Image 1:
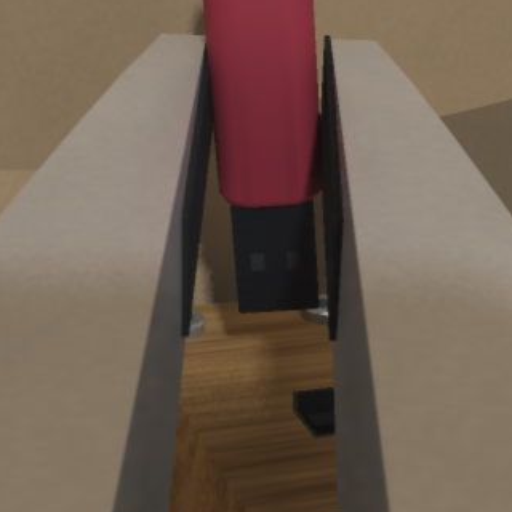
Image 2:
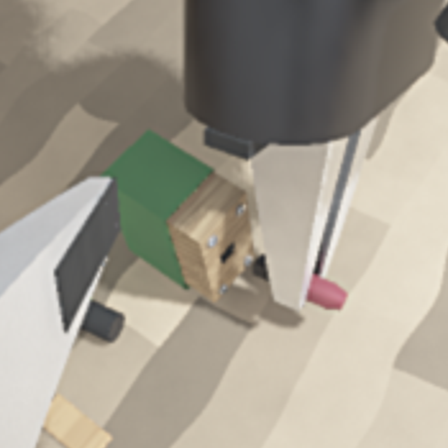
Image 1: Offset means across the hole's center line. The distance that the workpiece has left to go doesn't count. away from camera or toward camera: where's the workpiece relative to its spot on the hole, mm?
away from camera, 3.3 mm
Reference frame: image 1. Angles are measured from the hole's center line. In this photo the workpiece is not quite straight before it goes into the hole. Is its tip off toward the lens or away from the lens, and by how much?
Away from the lens, 5°
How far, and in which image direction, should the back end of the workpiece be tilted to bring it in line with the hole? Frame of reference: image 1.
9° to the right
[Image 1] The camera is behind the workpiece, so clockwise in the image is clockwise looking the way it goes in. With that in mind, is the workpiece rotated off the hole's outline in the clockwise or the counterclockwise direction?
It's rotated off in the clockwise direction.
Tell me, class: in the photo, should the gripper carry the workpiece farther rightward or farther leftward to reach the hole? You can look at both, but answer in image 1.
It should carry it farther rightward.
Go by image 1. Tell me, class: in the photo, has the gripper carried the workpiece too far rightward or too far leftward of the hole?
It has carried it too far leftward.
